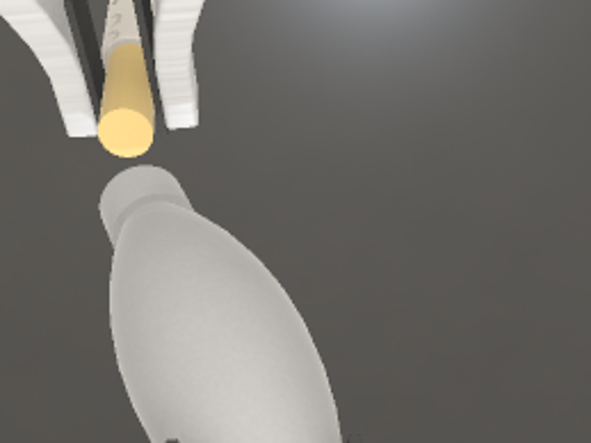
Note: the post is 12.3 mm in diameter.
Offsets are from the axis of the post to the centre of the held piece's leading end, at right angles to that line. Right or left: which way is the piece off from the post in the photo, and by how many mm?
Right, 4.6 mm

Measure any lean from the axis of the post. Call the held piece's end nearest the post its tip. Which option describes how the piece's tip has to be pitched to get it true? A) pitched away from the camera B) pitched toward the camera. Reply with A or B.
B

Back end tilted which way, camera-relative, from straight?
Toward the camera.

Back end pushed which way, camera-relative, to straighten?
Away from the camera.

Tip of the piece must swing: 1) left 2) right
2

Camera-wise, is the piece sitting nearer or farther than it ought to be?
nearer

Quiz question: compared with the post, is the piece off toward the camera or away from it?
Toward it

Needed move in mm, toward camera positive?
-2.1 mm
